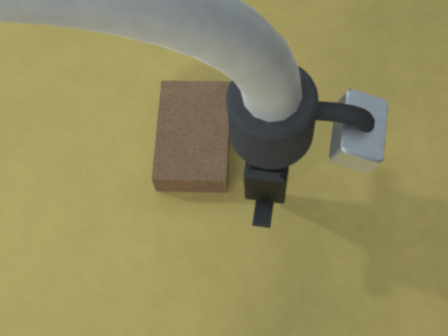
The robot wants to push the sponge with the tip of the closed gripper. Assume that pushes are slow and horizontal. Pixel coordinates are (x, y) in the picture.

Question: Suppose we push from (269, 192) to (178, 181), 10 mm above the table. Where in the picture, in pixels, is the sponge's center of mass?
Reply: (193, 135)

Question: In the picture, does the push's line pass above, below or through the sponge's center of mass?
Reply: Below it

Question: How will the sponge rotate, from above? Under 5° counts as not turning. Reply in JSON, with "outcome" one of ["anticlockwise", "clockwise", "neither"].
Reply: {"outcome": "clockwise"}
